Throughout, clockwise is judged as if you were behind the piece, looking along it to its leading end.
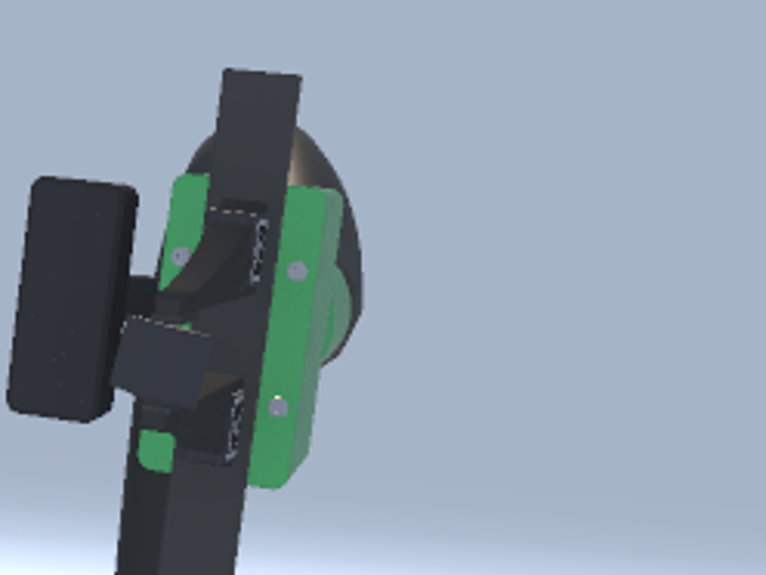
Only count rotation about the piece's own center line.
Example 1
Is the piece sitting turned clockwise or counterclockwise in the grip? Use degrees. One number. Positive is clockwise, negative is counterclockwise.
-8
